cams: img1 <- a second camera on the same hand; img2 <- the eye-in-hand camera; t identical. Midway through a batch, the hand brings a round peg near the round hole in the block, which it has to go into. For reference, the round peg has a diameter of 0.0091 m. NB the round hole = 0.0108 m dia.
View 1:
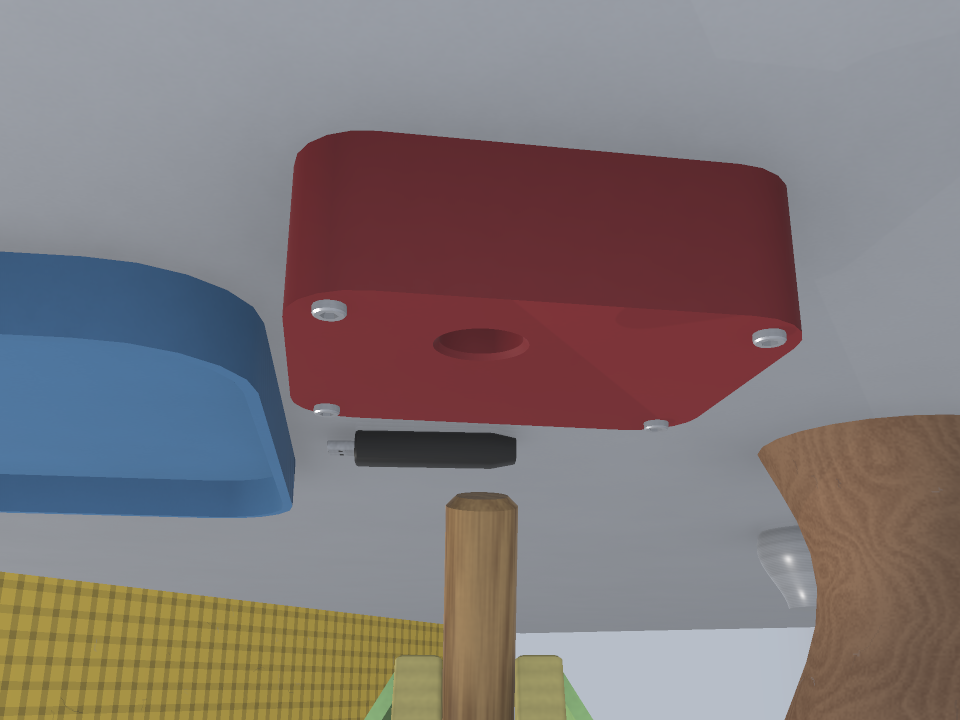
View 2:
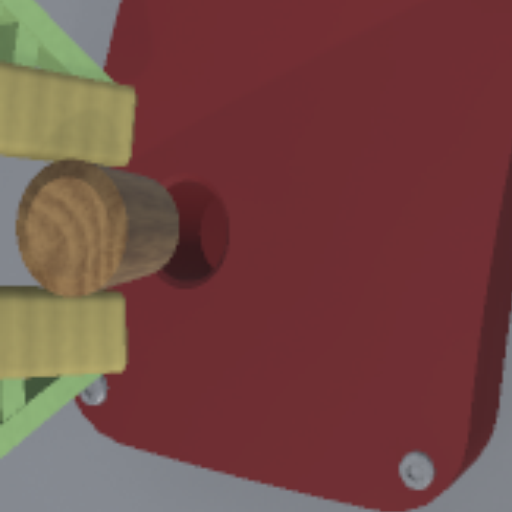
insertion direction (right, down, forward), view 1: [0.00, -0.95, 0.32]
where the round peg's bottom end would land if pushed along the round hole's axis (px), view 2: [212, 230]
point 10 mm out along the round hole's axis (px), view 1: [480, 421]

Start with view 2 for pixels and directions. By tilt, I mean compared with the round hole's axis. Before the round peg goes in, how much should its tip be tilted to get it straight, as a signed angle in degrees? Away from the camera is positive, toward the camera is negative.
-19°

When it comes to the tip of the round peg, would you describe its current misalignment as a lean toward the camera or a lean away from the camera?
Away
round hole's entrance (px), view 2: [184, 231]
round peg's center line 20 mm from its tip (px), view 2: [102, 227]
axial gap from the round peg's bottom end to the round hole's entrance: 18.7 mm
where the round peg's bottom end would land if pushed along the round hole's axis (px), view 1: [483, 355]
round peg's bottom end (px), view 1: [482, 495]

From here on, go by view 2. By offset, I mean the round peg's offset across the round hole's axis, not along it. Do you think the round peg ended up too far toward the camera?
Yes

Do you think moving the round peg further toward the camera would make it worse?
Yes
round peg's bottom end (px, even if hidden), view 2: [139, 226]
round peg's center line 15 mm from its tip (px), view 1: [479, 615]

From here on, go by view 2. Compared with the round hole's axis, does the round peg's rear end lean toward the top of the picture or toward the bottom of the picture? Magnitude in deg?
1° down

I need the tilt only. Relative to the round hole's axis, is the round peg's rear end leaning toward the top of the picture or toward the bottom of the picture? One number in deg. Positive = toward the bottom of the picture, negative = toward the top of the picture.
+1
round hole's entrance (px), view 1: [481, 345]
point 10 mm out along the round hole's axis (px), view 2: [146, 229]

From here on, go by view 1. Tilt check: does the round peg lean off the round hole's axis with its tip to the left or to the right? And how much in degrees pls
1° right
